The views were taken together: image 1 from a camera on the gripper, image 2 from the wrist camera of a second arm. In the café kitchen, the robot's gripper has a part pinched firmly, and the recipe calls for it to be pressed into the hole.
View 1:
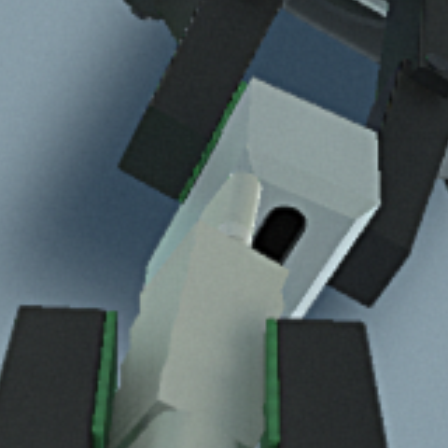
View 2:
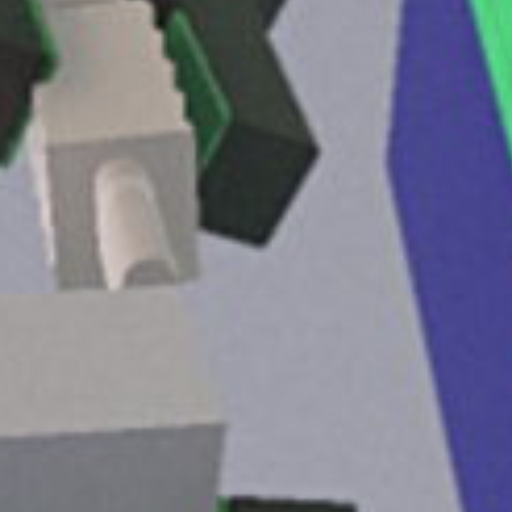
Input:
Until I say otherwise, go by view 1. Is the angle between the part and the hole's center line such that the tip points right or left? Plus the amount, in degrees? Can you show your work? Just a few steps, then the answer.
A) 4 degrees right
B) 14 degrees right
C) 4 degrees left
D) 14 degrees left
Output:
Tip at (231, 201)
30 mm back along its center line: (195, 366)
If it were straight, that would be at (216, 361)
The difference has a component of 21.1 px left
At about 9.26 px/mm, that's 21.1 / 9.26 = 2.3 mm
Its tail end leans asin(2.3 / 30) = 4° that way, so its tip points right
Answer: A

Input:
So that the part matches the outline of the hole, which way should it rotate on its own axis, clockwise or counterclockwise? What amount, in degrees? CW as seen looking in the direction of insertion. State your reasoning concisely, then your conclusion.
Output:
Across its tip, its midline runs from (217, 192) to (245, 209)
Matched to the hole, that would run from (216, 194) to (246, 207)
So it's rolled about 6° clockwise
Answer: counterclockwise, 6 degrees

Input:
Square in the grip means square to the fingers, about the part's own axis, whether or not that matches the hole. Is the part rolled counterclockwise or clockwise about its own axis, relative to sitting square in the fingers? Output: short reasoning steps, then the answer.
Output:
Across its tip, its midline runs from (217, 192) to (245, 209)
Square in the fingers, that would run from (214, 199) to (248, 203)
So it's rolled about 28° clockwise
Answer: clockwise

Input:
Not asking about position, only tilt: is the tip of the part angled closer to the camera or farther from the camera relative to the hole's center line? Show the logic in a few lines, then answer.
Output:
Tip at (231, 201)
30 mm back along its center line: (195, 366)
If it were straight, that would be at (216, 361)
The difference has a component of 6.7 px farther from the camera
At about 6.9 px/mm, that's 6.7 / 6.9 = 1.0 mm
Its tail end leans asin(1.0 / 30) = 2° that way, so its tip points closer to the camera
Answer: closer

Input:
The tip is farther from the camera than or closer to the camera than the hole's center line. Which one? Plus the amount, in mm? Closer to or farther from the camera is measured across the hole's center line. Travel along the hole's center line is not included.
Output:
closer, 7.2 mm

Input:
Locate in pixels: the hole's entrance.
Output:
(274, 240)

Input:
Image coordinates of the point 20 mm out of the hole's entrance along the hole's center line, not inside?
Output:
(269, 342)

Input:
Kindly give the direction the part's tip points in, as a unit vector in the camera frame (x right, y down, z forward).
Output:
[0.16, -0.70, 0.70]

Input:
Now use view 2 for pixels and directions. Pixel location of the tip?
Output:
(150, 315)

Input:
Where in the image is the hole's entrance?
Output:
(48, 385)

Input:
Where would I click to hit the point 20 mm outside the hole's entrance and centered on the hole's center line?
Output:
(11, 243)

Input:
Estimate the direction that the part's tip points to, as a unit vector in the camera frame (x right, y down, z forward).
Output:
[0.12, 0.62, -0.77]

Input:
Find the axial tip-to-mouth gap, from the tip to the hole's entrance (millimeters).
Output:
2.1 mm

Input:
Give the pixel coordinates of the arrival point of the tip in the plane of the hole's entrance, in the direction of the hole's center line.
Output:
(155, 331)

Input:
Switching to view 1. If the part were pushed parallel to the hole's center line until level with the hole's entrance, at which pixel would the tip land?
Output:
(232, 191)

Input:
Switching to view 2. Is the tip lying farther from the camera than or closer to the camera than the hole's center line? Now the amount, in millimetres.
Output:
closer, 1.9 mm

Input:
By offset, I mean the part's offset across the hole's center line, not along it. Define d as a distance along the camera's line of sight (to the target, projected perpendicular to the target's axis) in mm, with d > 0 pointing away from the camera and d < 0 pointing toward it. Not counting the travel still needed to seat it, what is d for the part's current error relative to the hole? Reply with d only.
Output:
-1.9
